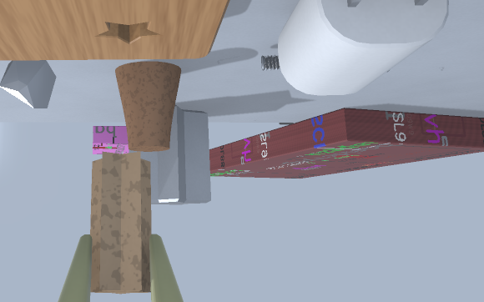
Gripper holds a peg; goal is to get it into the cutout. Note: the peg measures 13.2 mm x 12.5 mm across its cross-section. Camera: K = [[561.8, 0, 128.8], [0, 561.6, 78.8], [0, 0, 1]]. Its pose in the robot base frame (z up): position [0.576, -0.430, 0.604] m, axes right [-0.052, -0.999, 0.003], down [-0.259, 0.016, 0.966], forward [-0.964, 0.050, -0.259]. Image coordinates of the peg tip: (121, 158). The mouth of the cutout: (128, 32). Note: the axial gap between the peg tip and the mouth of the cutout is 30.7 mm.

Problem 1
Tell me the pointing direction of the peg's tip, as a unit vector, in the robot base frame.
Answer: [-0.16, 0.01, -0.99]
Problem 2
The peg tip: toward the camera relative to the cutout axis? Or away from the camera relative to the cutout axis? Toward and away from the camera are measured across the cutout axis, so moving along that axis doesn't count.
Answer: Toward
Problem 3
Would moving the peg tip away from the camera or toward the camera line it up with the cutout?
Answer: Away
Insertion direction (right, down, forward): [0.00, -0.97, 0.26]
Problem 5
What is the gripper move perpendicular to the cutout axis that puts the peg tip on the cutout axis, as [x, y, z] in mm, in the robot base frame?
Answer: [-2.5, -1.6, 0.0]
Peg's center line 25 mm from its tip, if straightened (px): (121, 277)
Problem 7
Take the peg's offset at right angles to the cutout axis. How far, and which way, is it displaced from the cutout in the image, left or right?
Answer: 1.8 mm left
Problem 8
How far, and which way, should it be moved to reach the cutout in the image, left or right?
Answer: 1.8 mm right
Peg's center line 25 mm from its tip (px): (120, 277)
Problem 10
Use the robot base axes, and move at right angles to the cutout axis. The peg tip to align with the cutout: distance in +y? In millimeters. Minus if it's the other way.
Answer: -1.6
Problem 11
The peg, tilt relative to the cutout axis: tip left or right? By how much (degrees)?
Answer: 0 degrees
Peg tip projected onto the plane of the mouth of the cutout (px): (121, 28)
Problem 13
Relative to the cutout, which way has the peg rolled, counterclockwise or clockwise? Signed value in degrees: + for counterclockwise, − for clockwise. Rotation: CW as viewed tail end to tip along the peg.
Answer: -2
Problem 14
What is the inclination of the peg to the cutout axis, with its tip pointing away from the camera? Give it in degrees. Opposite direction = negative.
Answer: 9
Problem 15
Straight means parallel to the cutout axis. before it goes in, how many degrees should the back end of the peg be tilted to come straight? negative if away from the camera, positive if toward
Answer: -9°
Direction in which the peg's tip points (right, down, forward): [0.00, -0.91, 0.41]
